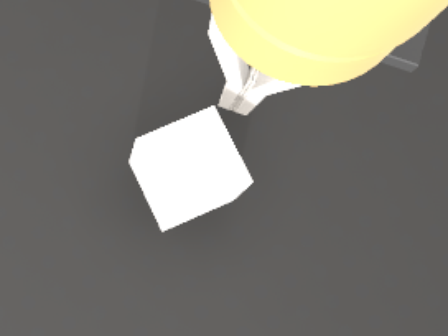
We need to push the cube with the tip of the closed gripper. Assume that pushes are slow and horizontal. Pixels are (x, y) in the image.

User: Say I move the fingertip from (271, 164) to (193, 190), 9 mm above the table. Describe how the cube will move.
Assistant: It slides, and turns clockwise by about 25° (seen from above).
